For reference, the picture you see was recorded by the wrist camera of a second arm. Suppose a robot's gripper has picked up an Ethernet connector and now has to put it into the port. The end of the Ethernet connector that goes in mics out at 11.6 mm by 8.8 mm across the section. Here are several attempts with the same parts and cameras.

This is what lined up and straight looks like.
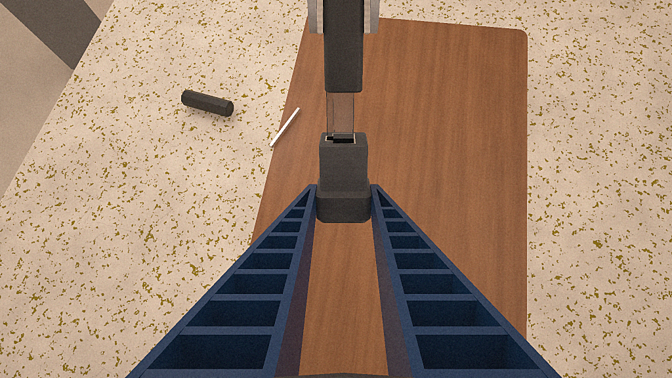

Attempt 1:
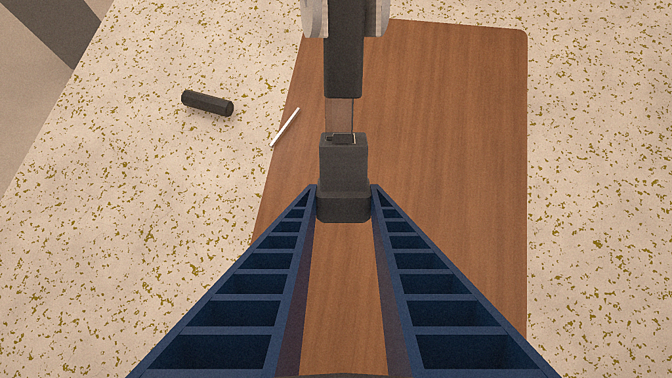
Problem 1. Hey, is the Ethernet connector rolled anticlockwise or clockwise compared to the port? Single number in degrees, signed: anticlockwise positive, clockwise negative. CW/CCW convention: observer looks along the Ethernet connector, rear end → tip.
+1
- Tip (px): [342, 138]
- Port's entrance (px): [343, 138]
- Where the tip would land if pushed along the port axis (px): [342, 139]
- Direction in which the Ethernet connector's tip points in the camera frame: [-0.01, 0.89, 0.45]

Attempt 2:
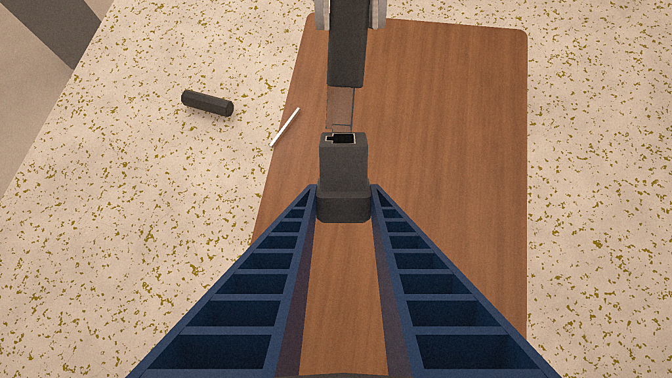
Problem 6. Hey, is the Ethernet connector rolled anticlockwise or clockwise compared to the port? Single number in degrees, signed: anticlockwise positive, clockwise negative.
+1
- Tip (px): [341, 128]
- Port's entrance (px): [343, 138]
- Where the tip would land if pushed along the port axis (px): [341, 135]
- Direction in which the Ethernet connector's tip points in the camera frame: [-0.06, 0.91, 0.41]

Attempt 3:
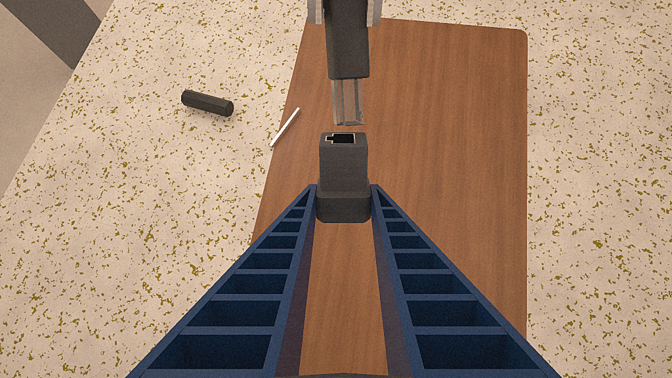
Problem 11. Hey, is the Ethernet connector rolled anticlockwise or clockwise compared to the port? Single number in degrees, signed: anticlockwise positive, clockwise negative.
+13
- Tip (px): [350, 123]
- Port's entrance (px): [343, 138]
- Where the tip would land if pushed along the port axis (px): [350, 134]
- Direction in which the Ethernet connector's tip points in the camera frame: [0.06, 0.95, 0.30]

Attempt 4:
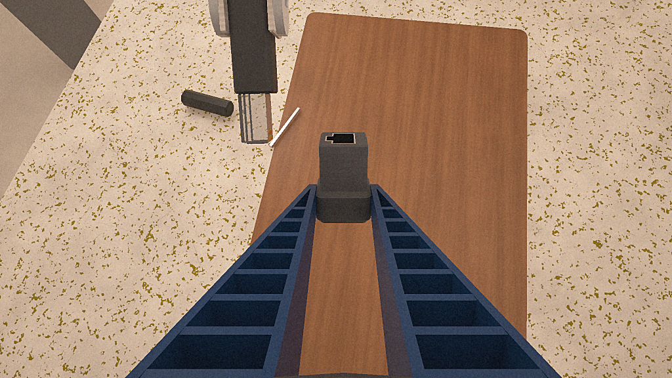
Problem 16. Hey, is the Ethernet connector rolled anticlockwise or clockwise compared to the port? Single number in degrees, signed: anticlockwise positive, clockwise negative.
+2
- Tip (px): [260, 141]
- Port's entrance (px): [343, 138]
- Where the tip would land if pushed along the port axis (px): [260, 145]
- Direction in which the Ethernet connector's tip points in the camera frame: [0.02, 0.97, 0.23]

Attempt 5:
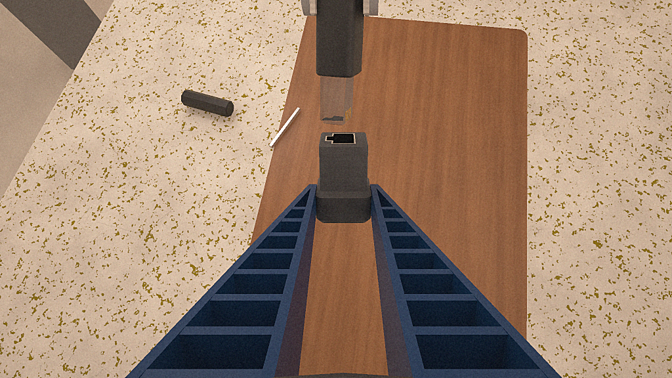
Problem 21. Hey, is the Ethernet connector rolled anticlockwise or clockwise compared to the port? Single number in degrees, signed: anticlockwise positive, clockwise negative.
-15
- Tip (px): [338, 120]
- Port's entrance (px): [343, 138]
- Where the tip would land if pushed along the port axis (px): [338, 138]
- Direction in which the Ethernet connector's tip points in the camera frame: [-0.03, 0.91, 0.42]

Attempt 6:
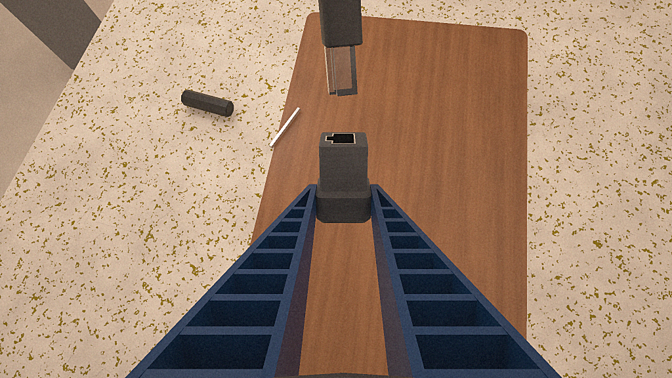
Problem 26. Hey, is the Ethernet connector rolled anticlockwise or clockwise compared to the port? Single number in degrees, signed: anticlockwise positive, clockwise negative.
+8
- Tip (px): [345, 92]
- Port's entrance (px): [343, 138]
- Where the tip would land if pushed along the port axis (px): [345, 134]
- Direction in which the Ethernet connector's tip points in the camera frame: [0.07, 0.90, 0.43]

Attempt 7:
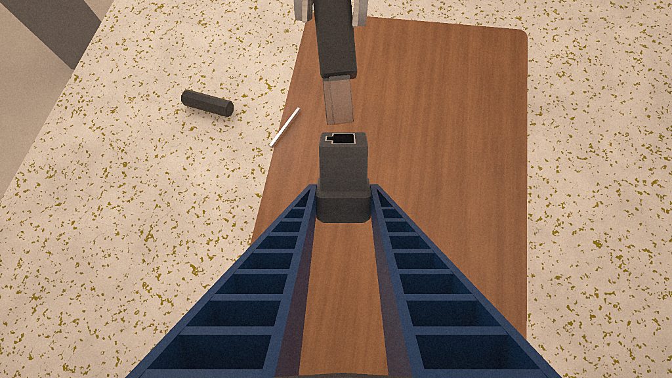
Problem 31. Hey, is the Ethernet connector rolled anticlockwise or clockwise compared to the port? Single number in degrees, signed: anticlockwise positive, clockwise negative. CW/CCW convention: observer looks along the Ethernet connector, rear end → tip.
0
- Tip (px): [343, 123]
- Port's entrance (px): [343, 138]
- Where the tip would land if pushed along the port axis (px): [343, 138]
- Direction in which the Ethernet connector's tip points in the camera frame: [0.09, 0.99, 0.14]
